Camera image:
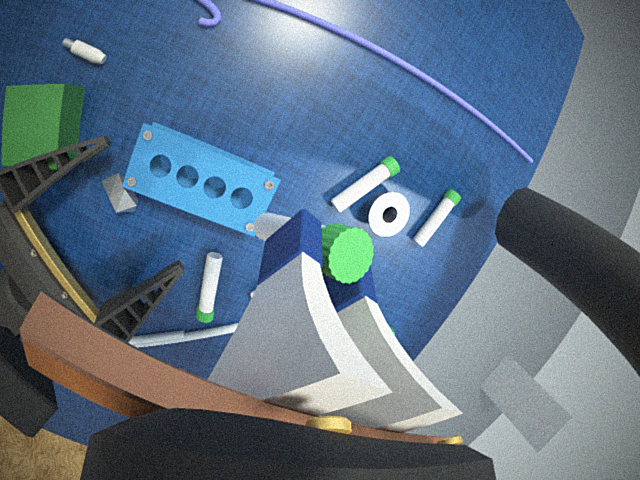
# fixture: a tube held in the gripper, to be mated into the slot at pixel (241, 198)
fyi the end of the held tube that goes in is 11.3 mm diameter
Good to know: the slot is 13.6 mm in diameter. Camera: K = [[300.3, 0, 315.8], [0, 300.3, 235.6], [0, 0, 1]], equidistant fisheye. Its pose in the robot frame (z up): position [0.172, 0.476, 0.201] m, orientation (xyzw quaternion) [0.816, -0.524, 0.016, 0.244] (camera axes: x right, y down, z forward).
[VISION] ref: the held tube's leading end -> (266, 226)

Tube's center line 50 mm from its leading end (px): (339, 251)
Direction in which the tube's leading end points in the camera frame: [-0.52, -0.16, 0.84]
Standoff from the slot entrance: 62 mm
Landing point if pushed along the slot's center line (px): (252, 189)
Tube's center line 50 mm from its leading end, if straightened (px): (292, 294)

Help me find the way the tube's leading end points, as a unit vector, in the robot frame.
[-0.29, 0.15, -0.95]

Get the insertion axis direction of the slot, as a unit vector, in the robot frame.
[0.00, 0.00, -1.00]

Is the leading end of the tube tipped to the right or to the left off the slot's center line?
Left

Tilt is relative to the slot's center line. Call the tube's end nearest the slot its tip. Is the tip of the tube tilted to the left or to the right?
The tip is tilted to the left.

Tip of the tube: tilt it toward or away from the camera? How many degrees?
Toward, 8.1°

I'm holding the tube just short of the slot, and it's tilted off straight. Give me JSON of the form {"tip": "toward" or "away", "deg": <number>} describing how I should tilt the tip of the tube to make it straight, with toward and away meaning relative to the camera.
{"tip": "toward", "deg": 8.1}

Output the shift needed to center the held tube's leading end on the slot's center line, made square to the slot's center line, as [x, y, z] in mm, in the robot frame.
[-7.4, 4.2, 0.0]

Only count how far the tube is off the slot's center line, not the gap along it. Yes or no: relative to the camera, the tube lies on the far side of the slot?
No

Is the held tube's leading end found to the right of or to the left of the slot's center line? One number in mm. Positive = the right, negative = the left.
8

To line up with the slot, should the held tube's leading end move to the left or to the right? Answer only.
Left
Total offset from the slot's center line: 8 mm
